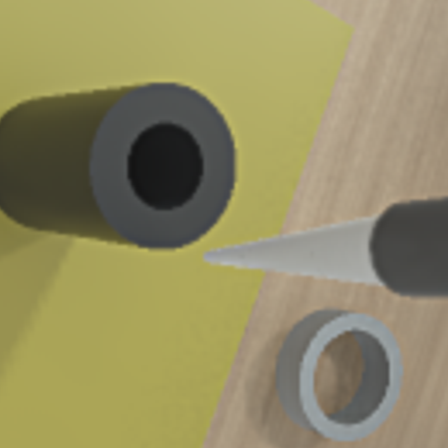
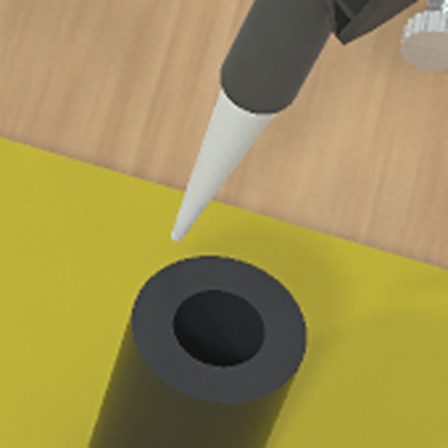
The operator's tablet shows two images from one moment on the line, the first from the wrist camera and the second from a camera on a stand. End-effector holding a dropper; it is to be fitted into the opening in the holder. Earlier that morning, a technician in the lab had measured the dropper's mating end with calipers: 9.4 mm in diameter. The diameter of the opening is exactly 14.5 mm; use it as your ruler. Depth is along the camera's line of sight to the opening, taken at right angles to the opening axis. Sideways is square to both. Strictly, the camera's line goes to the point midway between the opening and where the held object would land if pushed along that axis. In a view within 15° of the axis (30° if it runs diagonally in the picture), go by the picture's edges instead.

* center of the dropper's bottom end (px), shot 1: x=208, y=256
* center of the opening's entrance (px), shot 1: x=165, y=166
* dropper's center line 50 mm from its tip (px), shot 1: x=423, y=248
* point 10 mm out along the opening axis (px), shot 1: x=198, y=167
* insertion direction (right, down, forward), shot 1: [-0.39, -0.05, 0.92]
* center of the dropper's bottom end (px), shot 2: x=177, y=235
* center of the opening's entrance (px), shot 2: x=219, y=328
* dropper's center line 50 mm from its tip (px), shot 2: x=264, y=71
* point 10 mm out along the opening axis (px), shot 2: x=232, y=293
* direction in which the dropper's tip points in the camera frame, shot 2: [-0.04, 0.39, 0.92]
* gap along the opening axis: 4.7 mm
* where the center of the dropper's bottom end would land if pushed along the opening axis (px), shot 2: x=171, y=252
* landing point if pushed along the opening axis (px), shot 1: x=193, y=254

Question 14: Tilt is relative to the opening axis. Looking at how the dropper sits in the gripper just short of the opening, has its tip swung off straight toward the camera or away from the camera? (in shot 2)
Its tip has swung 4.8° away from the camera.

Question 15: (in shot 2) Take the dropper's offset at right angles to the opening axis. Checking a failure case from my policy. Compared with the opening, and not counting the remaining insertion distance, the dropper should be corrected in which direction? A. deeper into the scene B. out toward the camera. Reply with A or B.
B

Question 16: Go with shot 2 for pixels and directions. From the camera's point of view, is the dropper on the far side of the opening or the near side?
The far side

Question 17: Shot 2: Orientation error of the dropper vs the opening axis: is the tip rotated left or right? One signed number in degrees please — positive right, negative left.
-5.0

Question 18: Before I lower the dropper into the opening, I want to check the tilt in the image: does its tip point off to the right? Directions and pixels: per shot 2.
No

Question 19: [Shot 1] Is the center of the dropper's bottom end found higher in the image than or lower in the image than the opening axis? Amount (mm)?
lower, 14.0 mm

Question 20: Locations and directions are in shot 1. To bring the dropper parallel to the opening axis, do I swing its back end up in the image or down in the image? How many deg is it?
down, 6.1 deg

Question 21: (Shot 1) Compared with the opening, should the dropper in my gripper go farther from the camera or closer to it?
It should go closer to the camera.

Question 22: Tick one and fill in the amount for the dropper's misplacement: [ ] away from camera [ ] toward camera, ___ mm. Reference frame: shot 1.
Away from camera, 6.9 mm
